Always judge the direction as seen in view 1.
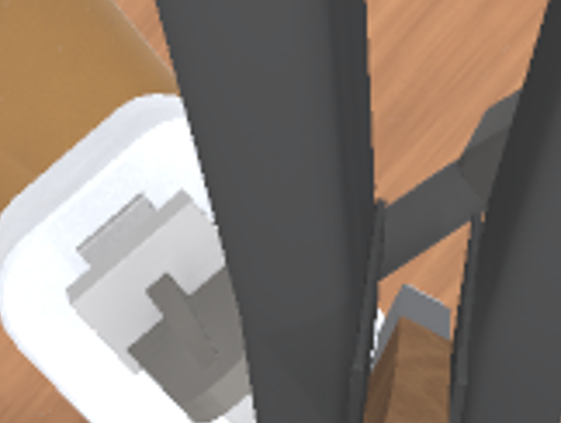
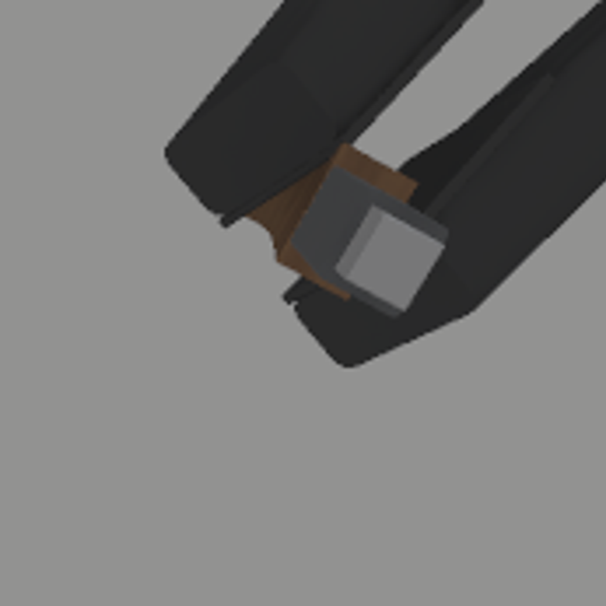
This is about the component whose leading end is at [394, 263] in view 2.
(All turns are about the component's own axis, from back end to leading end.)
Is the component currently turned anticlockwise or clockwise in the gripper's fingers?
clockwise
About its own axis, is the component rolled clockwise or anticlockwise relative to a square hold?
clockwise
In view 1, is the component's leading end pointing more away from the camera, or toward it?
away
